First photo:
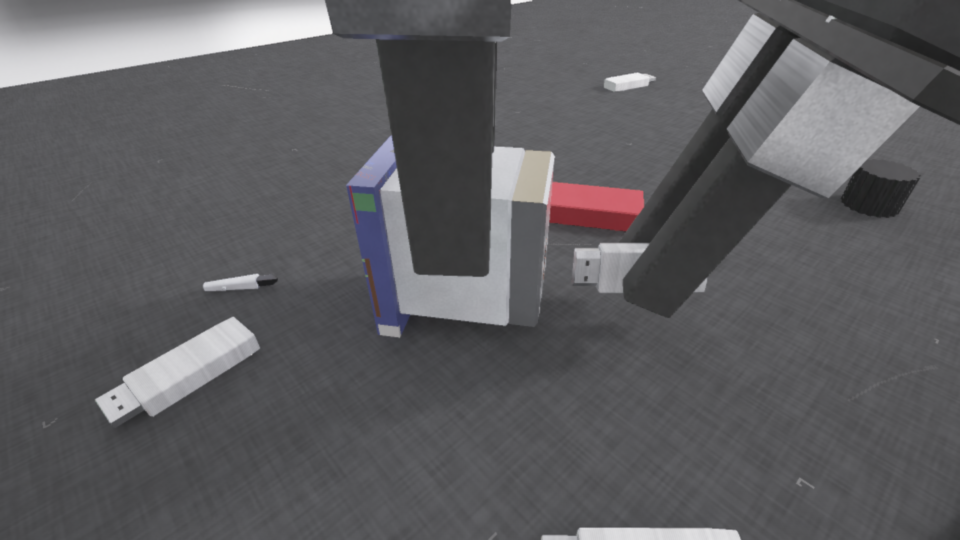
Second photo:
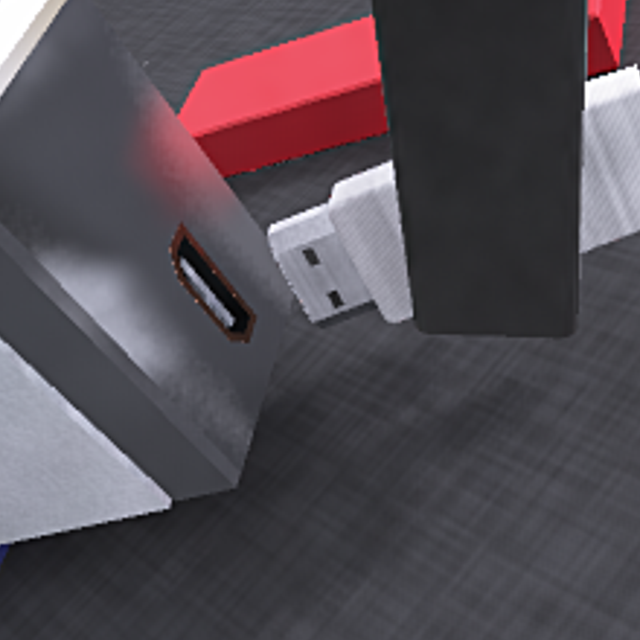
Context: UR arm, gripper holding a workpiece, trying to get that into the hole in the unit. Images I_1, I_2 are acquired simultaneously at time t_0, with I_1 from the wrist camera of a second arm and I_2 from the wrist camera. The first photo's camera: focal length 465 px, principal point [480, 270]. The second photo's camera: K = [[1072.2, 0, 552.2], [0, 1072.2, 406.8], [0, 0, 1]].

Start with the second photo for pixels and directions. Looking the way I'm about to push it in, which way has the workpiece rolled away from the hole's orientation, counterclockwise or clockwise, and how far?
Clockwise, 12°.

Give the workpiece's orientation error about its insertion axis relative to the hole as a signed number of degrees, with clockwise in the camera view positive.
12°

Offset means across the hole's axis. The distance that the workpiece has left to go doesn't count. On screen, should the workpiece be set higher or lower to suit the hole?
higher

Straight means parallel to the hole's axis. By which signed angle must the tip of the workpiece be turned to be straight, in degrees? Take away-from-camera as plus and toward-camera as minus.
+9°

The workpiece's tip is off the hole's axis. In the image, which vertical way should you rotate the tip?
Up

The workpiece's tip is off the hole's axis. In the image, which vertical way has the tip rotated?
Down
